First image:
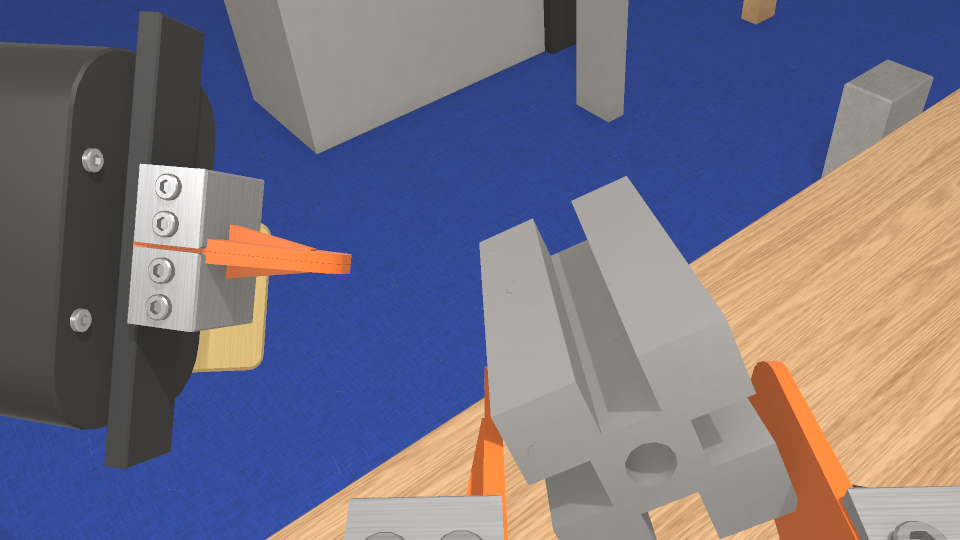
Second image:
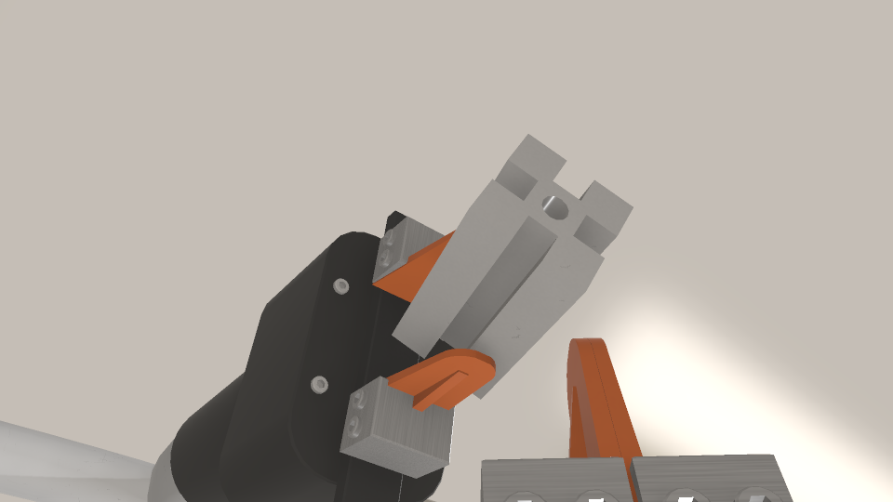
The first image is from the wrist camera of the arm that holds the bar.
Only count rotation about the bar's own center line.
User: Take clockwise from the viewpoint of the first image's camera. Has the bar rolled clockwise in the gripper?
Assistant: No

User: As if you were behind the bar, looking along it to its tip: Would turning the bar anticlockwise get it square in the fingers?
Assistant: No

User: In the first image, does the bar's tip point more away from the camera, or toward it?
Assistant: Away

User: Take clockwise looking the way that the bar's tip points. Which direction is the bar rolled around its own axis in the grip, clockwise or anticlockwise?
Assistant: Anticlockwise

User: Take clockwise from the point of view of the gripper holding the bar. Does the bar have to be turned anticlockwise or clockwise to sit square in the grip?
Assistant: Clockwise
